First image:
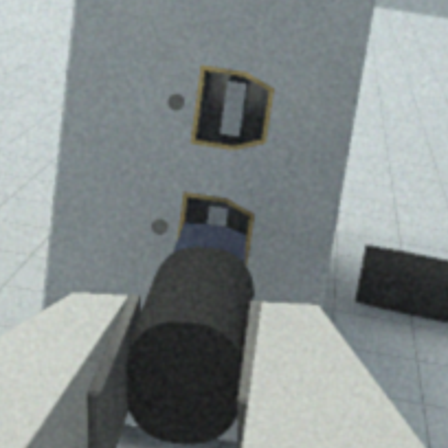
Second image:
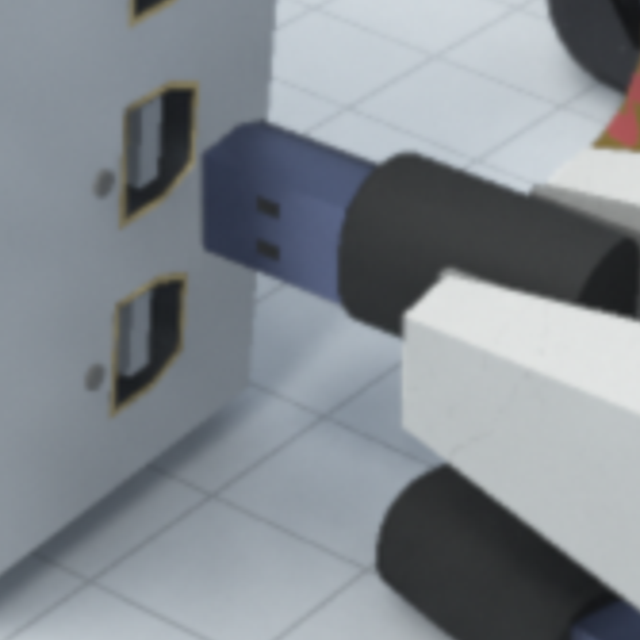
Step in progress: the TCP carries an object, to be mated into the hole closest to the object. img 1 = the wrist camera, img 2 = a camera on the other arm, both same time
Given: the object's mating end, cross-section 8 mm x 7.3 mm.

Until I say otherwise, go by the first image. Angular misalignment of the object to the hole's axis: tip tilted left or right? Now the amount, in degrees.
0 degrees
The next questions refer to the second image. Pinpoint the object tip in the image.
[229, 176]
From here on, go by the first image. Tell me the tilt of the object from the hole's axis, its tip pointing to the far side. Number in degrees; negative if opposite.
0
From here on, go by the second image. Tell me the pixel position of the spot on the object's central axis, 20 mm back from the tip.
[477, 272]
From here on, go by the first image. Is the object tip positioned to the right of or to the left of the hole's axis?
Right
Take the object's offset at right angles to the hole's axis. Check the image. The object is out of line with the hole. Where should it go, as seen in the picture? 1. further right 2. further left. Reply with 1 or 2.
2
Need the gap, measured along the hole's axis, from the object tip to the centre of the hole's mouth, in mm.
5.5 mm
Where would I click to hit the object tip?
[214, 256]
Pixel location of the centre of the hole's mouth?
[214, 234]
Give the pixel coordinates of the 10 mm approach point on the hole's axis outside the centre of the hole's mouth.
[206, 265]
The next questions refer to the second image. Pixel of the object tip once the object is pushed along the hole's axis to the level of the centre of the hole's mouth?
[163, 150]
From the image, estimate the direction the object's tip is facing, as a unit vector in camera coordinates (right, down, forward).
[-0.87, -0.33, 0.37]
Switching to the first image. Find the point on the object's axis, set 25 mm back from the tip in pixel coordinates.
[189, 358]
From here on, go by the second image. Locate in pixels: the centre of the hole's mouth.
[159, 146]
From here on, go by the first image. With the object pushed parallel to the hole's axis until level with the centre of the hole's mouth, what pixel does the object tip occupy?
[218, 240]
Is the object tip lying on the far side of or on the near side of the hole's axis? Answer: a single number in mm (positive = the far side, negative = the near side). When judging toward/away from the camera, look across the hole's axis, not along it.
+0.5
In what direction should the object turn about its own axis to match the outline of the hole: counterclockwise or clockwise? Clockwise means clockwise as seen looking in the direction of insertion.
Clockwise
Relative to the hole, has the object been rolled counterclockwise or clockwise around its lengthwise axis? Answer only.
Counterclockwise
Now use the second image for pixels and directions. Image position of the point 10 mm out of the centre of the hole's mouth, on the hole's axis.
[279, 192]
